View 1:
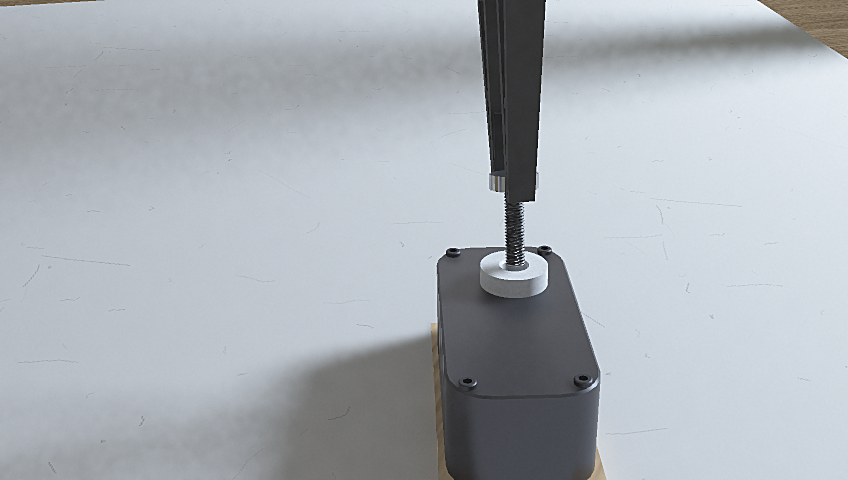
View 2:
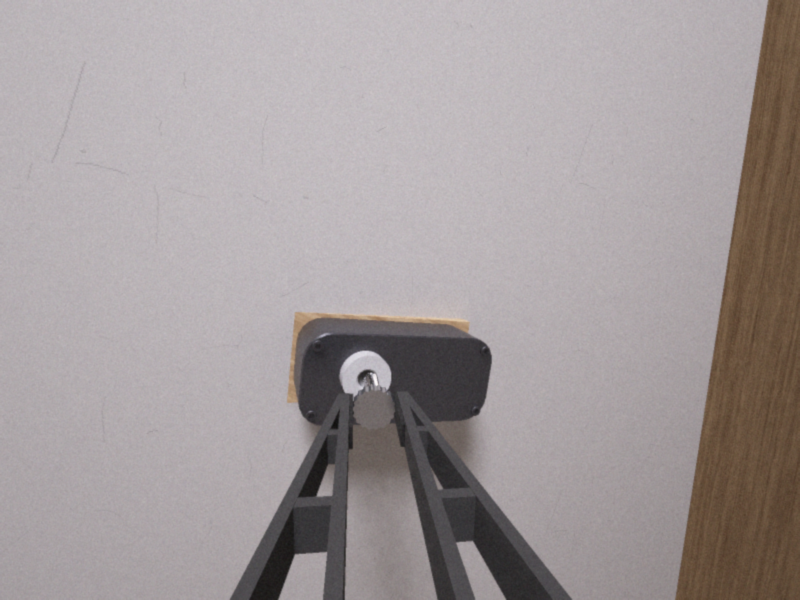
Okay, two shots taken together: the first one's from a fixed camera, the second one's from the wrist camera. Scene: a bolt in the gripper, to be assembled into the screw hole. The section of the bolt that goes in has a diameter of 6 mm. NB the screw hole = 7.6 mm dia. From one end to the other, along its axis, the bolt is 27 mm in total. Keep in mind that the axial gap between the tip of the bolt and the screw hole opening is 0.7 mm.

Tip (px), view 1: (515, 264)
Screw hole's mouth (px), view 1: (514, 264)
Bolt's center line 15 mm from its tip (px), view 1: (514, 214)
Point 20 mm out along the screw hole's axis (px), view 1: (515, 202)
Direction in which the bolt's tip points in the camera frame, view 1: [0.04, 0.98, 0.22]
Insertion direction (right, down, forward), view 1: [0.02, 0.91, 0.42]
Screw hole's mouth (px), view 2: (367, 379)
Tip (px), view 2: (370, 379)
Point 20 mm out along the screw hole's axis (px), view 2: (381, 399)
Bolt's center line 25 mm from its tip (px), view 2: (373, 406)
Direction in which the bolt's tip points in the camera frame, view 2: [-0.11, -0.17, 0.98]
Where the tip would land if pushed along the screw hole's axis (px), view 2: (370, 379)
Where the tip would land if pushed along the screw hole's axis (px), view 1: (515, 266)
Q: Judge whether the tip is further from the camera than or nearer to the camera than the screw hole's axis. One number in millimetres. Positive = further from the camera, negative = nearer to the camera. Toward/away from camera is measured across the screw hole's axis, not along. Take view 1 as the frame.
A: -1.3
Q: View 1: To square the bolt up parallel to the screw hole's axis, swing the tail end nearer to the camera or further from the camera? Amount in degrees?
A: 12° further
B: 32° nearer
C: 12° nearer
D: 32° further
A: C
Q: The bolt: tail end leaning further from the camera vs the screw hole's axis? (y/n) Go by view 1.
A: Yes
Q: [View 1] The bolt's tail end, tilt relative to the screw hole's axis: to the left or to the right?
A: Left
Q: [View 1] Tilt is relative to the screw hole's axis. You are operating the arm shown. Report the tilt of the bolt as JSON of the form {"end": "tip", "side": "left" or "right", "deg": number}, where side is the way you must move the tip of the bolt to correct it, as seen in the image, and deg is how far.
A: {"end": "tip", "side": "left", "deg": 2}
